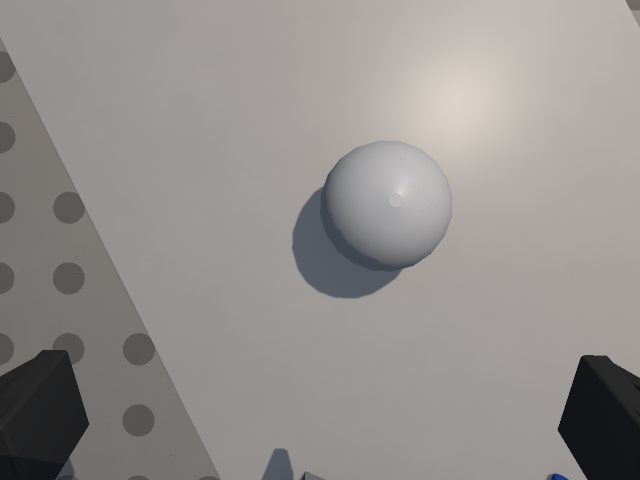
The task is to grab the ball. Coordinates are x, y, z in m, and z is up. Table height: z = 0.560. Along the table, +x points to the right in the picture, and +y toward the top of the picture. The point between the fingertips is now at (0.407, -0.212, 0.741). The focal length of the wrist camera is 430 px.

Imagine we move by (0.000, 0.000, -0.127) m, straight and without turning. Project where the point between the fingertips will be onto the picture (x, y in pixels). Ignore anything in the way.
(323, 304)

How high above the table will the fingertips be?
0.054 m

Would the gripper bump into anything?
No
